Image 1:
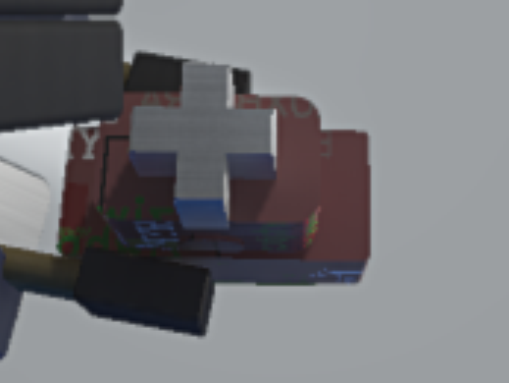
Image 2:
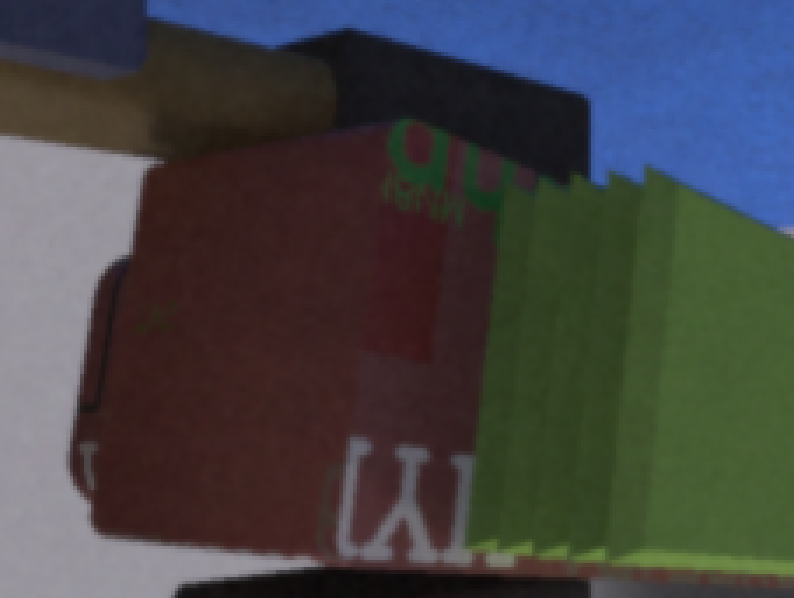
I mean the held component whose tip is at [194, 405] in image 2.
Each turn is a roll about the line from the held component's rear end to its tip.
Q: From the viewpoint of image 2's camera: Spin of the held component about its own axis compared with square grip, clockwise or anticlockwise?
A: Clockwise
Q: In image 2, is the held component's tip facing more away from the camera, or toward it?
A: Away
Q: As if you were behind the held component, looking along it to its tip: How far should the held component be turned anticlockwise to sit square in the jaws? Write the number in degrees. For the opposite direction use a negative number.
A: 9
